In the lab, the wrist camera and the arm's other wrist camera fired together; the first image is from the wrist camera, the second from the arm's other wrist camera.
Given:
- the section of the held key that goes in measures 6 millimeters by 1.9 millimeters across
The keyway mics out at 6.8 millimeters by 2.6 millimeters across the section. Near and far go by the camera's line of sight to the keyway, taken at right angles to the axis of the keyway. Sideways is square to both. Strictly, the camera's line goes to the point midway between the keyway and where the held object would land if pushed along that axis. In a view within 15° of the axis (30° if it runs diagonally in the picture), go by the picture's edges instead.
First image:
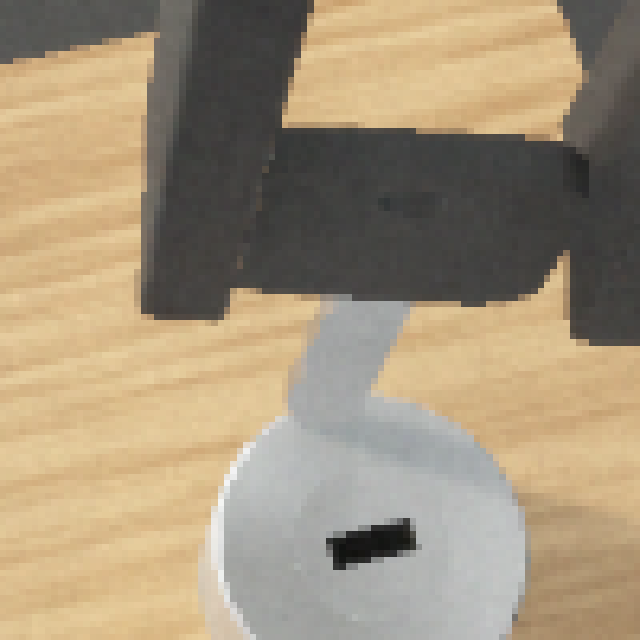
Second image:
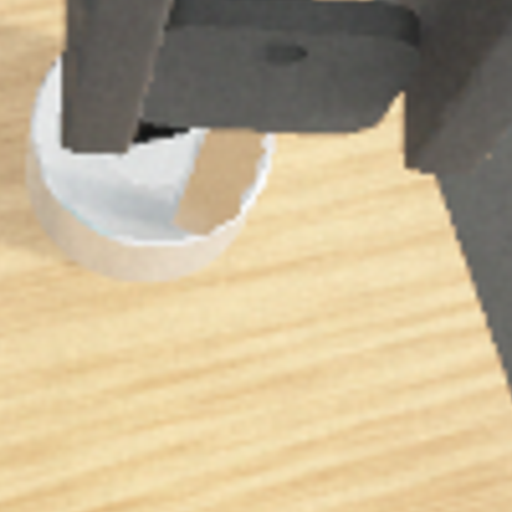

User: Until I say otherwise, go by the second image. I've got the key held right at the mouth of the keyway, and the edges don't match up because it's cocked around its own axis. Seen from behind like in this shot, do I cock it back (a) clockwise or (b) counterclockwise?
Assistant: b
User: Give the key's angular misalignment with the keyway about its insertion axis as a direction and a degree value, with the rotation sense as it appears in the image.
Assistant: clockwise 16.7 deg
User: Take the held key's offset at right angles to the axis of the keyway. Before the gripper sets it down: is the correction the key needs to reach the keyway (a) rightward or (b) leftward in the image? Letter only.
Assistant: b
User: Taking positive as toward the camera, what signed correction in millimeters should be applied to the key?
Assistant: -7.9 mm
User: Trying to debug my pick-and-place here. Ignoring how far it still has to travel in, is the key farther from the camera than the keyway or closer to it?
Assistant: Closer
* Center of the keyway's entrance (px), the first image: [372, 543]
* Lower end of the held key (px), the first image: [312, 416]
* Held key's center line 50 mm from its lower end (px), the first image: [424, 158]
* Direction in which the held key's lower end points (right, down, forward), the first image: [-0.02, 0.38, 0.92]
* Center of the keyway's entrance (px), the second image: [153, 128]
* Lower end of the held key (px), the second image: [199, 225]
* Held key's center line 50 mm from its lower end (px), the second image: [288, 16]
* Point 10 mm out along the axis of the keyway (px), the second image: [164, 91]
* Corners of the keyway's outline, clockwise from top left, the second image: [117, 123], [182, 109], [189, 133], [123, 148]
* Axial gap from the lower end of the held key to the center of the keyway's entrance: 0.1 mm
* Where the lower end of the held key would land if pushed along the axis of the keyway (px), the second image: [199, 225]
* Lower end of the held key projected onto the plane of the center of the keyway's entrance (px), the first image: [312, 417]
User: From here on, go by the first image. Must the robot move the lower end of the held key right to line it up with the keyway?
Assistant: Yes
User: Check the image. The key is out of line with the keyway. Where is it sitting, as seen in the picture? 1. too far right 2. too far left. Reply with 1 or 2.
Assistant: 2
